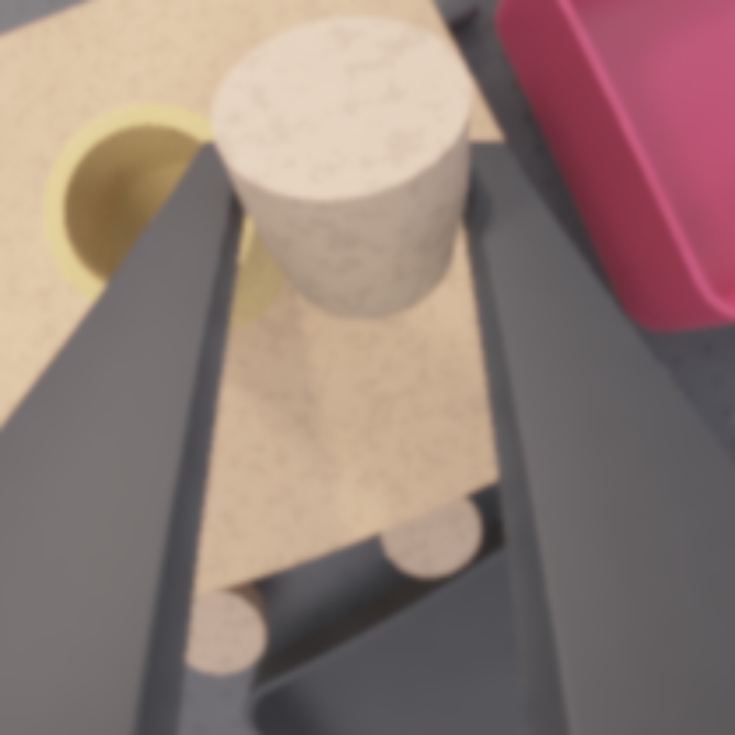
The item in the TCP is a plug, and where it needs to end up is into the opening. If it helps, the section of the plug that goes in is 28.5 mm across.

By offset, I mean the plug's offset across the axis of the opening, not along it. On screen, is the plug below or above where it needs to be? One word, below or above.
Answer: below
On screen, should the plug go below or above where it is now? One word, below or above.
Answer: above
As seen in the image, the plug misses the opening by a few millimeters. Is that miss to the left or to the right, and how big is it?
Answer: To the right, 35.5 mm
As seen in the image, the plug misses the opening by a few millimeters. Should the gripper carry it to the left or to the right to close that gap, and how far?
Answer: To the left, 35.5 mm
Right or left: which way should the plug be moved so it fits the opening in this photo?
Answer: left
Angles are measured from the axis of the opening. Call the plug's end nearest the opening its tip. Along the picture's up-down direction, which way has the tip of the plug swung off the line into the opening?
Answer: Downward
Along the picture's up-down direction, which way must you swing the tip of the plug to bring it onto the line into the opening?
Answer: Upward
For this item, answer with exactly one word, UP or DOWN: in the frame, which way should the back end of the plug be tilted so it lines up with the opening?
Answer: DOWN
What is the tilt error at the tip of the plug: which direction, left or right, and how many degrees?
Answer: Right, 7°
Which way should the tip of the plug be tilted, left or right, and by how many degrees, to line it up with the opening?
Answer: Left, 7 degrees
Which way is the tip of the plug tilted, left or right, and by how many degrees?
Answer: Right, 7 degrees
